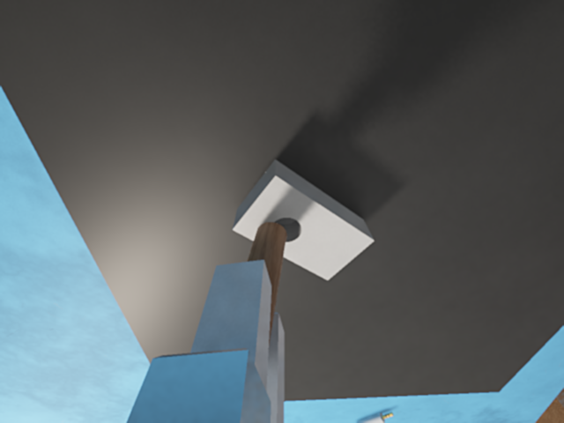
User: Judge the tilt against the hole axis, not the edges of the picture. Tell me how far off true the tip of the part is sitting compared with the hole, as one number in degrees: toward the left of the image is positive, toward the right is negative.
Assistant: -9°
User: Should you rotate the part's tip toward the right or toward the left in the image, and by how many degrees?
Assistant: Toward the left, 9°
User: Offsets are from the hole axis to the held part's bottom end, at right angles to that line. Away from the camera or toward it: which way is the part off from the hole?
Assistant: away
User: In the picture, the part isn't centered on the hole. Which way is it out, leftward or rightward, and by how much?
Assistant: Leftward, 7.3 mm
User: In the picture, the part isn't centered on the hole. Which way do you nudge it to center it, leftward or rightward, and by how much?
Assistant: Rightward, 7.3 mm
